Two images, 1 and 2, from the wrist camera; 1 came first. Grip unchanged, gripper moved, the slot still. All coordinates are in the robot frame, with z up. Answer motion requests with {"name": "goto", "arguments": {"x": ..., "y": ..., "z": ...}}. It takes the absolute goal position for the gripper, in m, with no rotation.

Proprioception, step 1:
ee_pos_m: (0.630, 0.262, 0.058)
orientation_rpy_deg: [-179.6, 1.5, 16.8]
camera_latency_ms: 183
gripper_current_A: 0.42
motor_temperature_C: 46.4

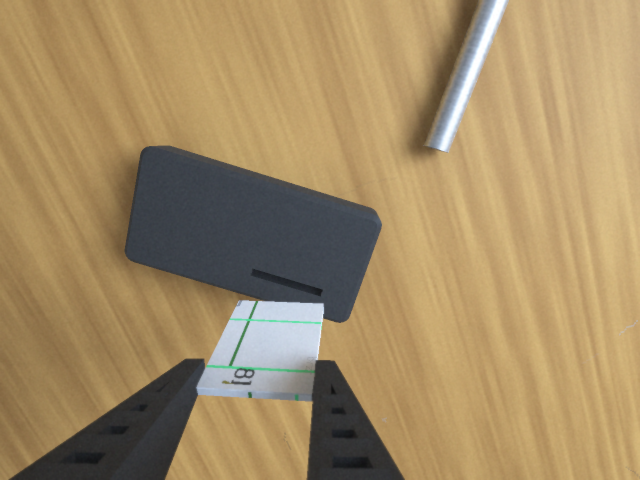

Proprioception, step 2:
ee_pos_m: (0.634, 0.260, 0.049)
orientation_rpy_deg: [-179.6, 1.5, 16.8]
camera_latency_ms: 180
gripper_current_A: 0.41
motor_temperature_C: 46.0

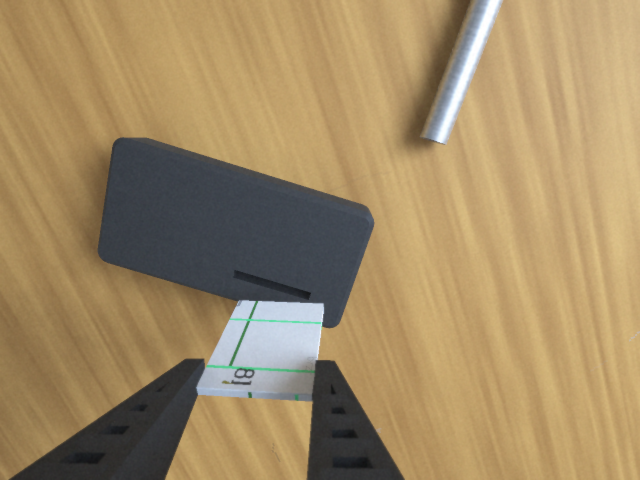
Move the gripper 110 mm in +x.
{"name": "goto", "arguments": {"x": 0.744, "y": 0.260, "z": 0.049}}
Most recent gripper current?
0.41 A
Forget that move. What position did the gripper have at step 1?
(0.630, 0.262, 0.058)
